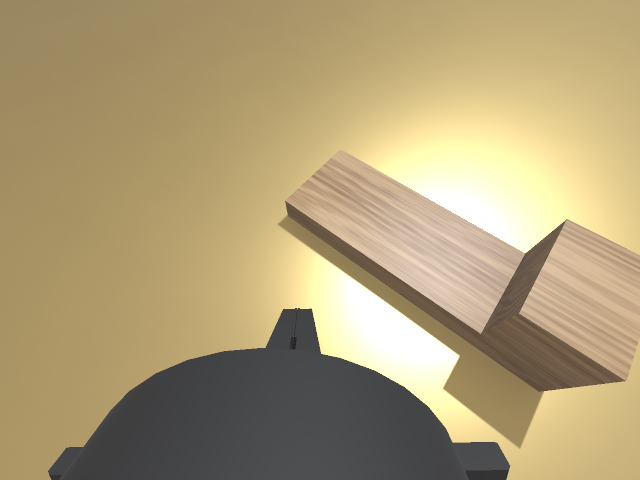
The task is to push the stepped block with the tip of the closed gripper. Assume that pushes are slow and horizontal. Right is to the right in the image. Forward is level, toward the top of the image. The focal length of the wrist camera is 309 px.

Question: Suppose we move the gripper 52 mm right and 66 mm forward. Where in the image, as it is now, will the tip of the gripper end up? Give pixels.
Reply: (407, 186)

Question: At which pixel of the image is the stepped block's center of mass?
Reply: (459, 263)

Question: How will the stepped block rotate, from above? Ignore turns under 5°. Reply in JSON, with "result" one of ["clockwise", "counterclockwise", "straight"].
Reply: {"result": "clockwise"}
